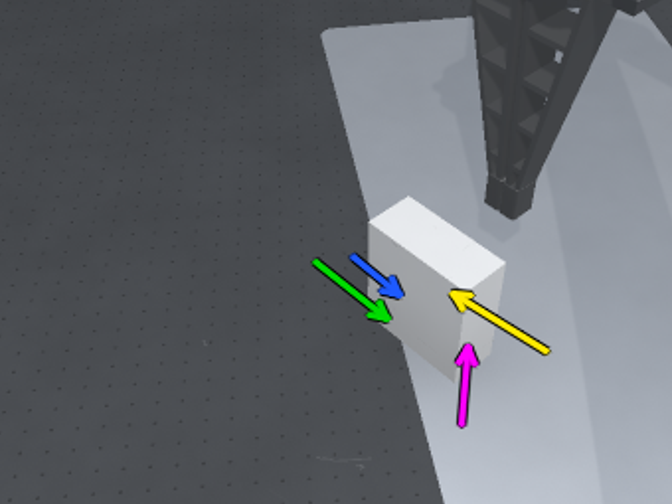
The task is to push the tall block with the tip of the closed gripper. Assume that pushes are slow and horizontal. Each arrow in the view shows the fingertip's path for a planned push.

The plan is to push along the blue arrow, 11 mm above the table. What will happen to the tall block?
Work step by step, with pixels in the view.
The push goes from (353, 256) to (399, 294).
In the view, it goes mostly right.
The center of mass is at (431, 290). Projected to the push's height, it's at (429, 318).
The push's line passes through the center of mass.
Pushing right, through the center of mass, slides it with almost no turn.
Answer: It slides along with almost no turn.
